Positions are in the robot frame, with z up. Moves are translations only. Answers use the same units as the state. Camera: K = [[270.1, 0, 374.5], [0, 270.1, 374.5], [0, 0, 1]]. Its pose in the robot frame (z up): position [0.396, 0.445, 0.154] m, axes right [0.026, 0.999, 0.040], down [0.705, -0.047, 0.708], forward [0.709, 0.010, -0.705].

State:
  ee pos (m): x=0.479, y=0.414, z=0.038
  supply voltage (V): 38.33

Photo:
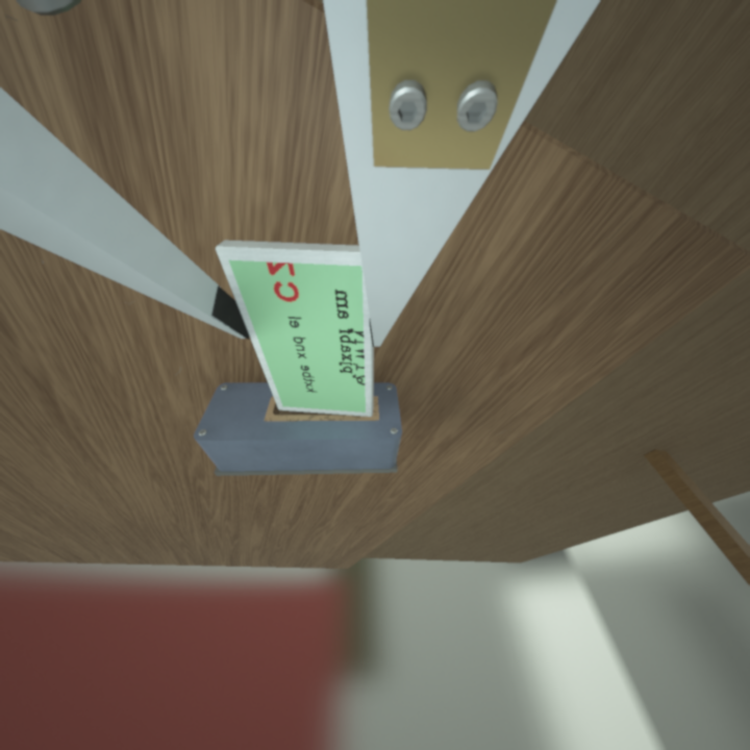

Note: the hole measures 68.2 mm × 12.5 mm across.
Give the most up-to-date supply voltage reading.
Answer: 38.33 V
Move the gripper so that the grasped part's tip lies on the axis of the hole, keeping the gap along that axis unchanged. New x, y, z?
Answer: x=0.479, y=0.412, z=0.036
